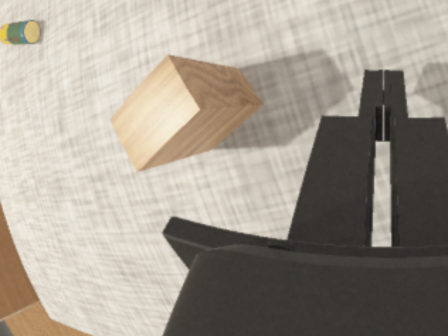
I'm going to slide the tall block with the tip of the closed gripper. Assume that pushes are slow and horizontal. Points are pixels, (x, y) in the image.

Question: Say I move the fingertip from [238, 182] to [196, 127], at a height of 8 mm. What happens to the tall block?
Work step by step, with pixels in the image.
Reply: In the image, it goes mostly up.
The center of mass is at [193, 112]. Projected to the push's height, it's at [217, 110].
The push's line passes left of the center of mass.
Pushing up, left of the center of mass, turns it clockwise.
Answer: It slides, and turns clockwise by about 40° (seen from above).
